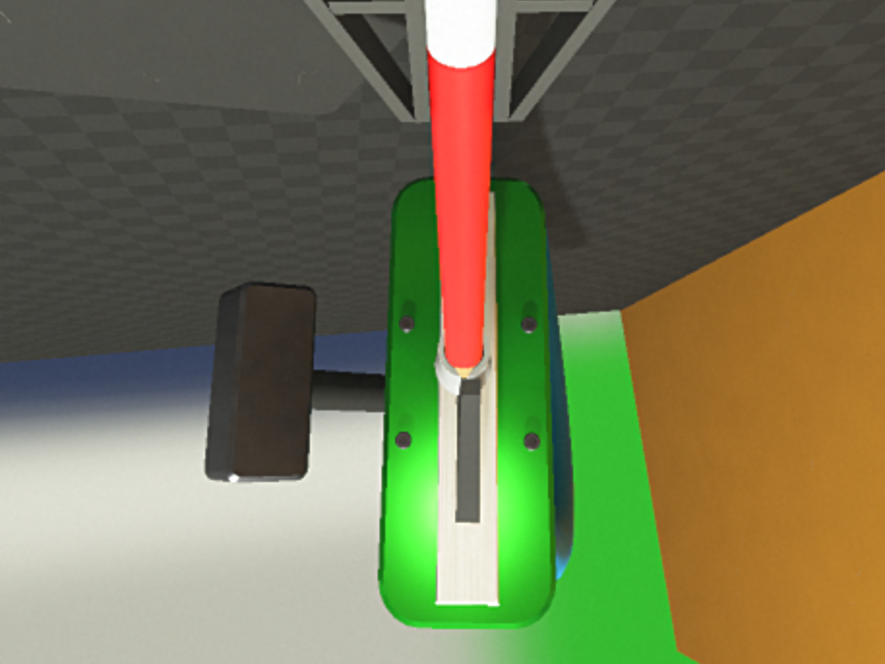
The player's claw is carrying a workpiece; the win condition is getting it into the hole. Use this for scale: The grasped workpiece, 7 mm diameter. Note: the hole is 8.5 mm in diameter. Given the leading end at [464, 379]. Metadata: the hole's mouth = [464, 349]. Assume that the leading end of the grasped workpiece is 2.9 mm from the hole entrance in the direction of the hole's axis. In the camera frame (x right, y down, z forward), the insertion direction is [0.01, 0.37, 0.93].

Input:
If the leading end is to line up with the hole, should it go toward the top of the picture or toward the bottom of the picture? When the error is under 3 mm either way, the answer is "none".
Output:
Up
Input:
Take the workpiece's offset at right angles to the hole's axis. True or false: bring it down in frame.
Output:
False
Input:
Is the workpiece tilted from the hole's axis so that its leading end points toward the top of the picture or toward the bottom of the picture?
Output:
Down
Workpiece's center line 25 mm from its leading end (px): [463, 333]
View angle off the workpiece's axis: 18°
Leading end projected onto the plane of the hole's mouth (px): [464, 380]
